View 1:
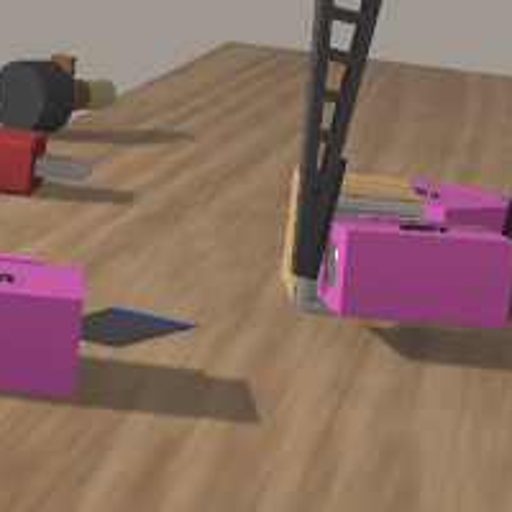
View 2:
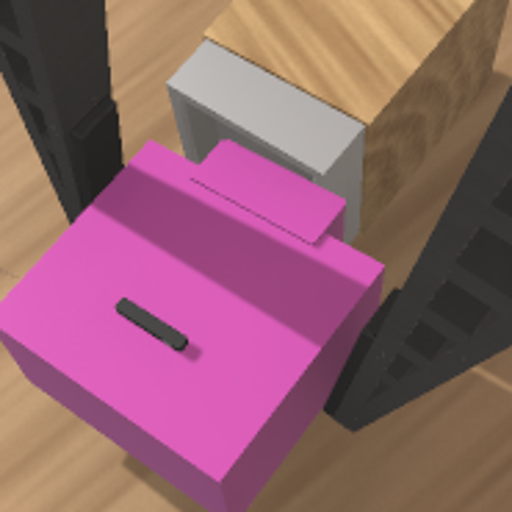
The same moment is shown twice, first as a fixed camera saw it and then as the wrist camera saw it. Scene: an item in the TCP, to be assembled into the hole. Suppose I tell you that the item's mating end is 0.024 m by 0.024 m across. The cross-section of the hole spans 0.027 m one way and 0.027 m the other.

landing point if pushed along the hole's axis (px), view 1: (395, 257)
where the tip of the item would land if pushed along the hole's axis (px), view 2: (292, 205)
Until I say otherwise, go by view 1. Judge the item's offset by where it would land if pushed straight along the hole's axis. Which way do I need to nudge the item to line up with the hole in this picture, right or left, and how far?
Left, 10 mm
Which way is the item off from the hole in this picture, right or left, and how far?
Right, 10 mm
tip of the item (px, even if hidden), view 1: (396, 258)
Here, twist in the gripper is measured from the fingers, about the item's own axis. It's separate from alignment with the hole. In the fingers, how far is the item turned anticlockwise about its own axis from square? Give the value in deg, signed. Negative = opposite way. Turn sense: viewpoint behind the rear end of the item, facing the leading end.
+9
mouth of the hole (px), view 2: (250, 184)
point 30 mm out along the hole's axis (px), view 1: (373, 279)
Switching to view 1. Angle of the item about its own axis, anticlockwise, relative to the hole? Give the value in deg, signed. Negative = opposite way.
+1
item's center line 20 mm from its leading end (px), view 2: (217, 295)
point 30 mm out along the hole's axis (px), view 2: (141, 308)
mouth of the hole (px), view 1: (361, 259)
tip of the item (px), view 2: (287, 211)
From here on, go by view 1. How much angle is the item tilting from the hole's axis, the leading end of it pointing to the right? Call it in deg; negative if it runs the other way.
-3
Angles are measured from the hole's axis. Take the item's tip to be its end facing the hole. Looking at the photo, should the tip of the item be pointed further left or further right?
It should be pointed further right.
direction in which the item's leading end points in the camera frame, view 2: [0.61, -0.74, 0.27]
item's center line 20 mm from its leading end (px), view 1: (409, 266)
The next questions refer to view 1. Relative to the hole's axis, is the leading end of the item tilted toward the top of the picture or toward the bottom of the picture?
down
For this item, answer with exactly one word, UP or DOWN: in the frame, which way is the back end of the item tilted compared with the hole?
UP
